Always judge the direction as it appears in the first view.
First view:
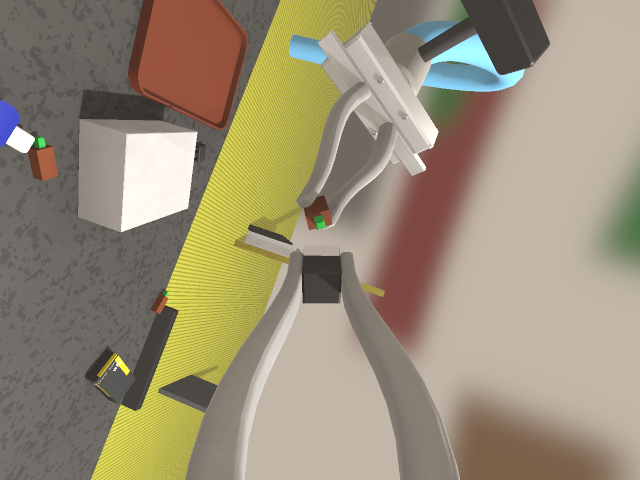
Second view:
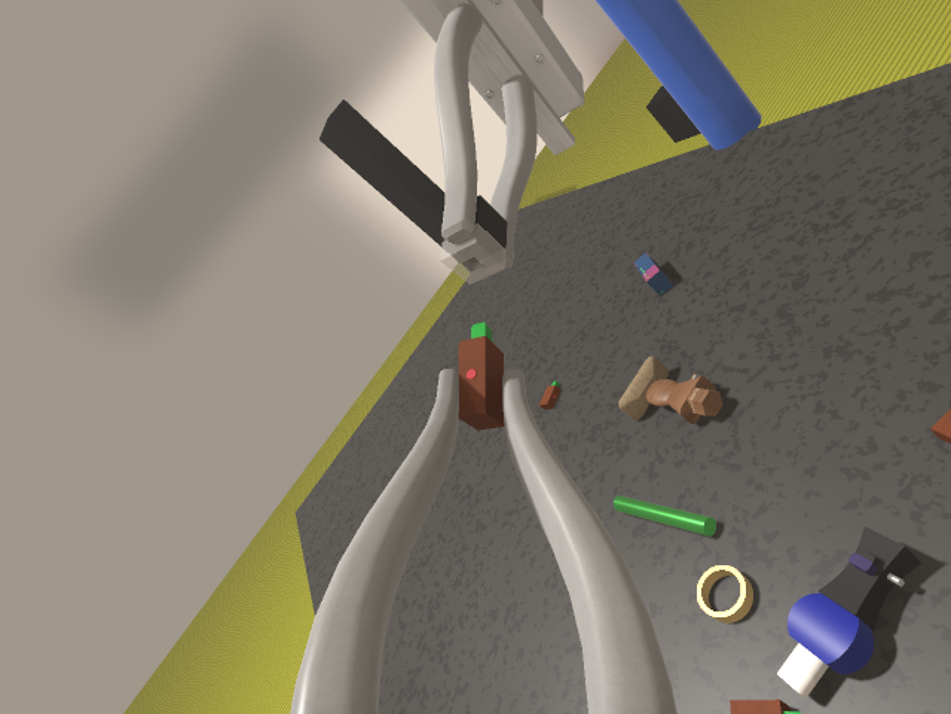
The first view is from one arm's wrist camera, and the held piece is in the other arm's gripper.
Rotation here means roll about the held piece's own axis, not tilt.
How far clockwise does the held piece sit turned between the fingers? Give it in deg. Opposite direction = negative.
26.1
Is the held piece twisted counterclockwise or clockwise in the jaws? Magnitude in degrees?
clockwise, 26.1°
